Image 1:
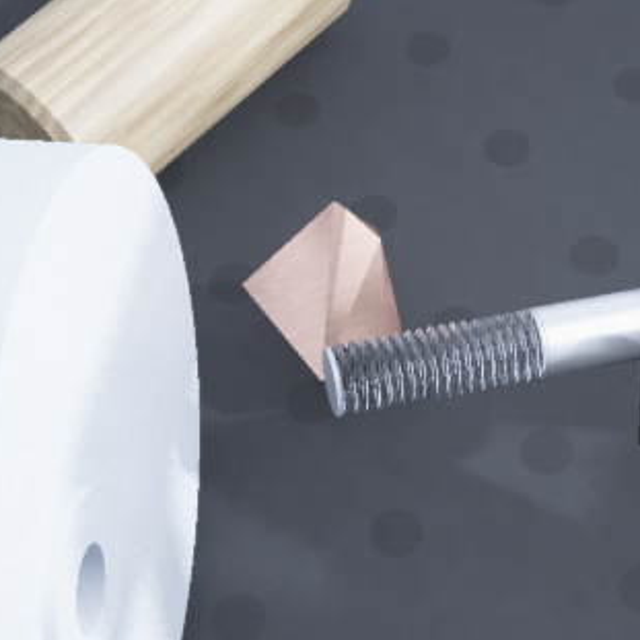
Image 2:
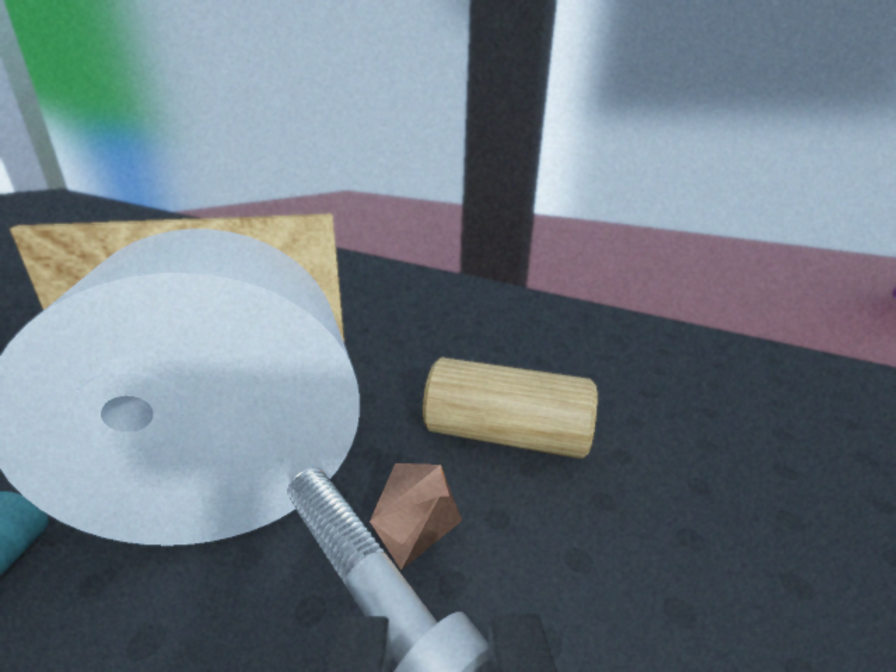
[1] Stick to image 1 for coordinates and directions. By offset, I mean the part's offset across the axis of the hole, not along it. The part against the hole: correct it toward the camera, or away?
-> toward the camera
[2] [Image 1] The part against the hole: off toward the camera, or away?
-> away
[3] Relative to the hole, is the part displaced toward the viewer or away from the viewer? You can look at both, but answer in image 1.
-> Away from the viewer
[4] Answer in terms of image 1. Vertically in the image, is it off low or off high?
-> High
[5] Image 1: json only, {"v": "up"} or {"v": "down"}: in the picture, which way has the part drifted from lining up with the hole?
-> {"v": "up"}
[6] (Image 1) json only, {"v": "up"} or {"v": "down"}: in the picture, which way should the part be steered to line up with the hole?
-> {"v": "down"}
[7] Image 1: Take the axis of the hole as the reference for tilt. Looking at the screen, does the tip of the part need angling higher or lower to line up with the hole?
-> Higher
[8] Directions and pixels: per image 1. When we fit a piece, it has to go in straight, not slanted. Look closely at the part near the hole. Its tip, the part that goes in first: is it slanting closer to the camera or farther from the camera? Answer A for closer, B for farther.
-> A
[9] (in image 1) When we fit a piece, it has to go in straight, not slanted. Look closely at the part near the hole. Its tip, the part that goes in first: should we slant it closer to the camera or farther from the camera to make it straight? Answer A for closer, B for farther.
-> B
